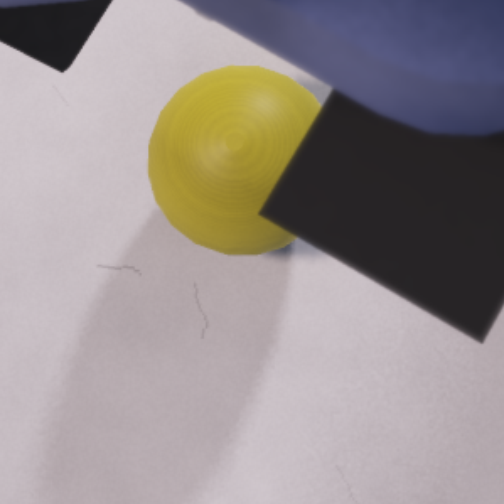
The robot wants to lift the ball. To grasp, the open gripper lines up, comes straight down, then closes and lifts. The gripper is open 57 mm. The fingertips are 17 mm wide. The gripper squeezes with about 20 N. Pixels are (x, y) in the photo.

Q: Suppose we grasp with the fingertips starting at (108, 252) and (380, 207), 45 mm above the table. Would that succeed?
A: No
